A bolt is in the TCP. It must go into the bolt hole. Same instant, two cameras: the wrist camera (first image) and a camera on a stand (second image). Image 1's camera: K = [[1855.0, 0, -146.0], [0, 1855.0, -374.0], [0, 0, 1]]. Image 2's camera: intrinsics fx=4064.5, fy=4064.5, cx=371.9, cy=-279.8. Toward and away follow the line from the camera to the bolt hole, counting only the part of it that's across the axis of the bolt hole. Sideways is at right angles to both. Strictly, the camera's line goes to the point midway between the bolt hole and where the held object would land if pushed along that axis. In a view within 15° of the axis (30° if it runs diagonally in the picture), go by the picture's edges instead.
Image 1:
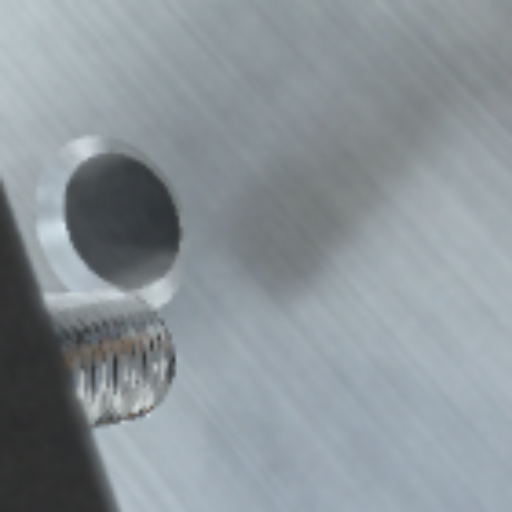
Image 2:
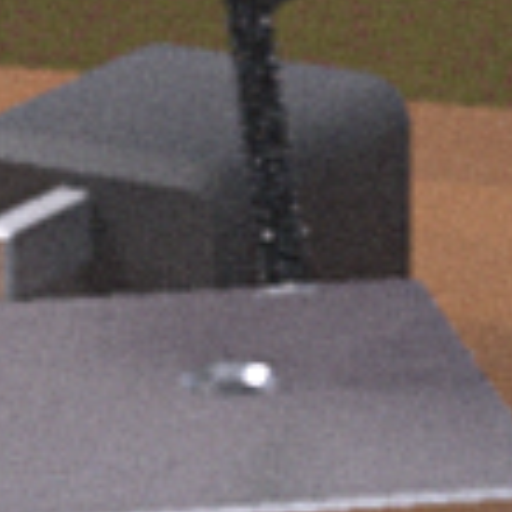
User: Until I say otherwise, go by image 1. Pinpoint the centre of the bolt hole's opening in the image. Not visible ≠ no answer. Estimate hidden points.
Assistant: [109, 225]
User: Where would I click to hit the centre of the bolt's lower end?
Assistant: [120, 355]
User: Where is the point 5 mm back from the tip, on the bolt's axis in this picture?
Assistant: [83, 359]
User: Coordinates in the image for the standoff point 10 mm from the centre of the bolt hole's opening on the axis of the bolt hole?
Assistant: [6, 278]
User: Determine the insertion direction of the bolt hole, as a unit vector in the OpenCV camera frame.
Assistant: [0.62, -0.01, 0.79]
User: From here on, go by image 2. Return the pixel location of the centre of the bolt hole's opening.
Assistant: [227, 380]
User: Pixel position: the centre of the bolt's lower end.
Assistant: [286, 293]
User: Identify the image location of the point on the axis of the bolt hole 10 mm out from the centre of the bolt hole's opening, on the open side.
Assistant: [227, 282]
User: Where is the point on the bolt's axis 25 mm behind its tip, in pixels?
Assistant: [252, 39]
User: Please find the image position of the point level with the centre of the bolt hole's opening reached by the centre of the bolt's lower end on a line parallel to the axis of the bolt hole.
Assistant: [286, 372]
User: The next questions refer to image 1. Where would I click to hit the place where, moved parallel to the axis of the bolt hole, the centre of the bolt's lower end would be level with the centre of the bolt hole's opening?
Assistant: [199, 305]
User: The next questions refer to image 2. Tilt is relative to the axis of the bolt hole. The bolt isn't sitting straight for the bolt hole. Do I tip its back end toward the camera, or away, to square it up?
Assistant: Toward
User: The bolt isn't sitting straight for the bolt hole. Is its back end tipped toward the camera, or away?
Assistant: Away
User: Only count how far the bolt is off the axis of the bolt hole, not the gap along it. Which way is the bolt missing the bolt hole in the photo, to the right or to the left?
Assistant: It's missing it to the right.
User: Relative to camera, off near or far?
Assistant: Far
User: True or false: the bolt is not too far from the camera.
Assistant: False
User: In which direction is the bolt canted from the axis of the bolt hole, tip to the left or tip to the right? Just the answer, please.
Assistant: right
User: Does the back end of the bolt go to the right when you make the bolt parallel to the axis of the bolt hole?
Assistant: yes
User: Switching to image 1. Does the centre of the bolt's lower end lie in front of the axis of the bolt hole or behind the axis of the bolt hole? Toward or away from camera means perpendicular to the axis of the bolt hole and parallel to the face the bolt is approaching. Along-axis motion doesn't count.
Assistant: in front
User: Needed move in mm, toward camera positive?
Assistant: -2.5 mm
